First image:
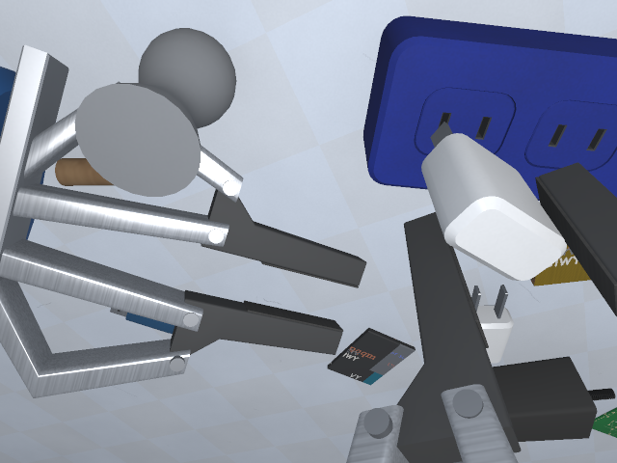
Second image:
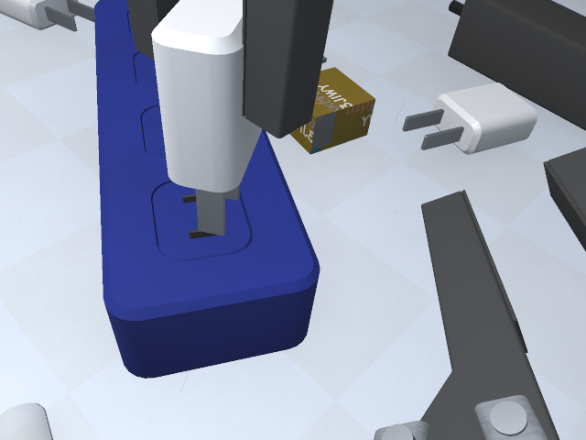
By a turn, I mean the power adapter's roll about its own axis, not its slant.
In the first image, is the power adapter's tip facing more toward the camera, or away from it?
away

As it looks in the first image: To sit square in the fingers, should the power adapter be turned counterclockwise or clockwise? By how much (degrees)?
clockwise, 31 degrees
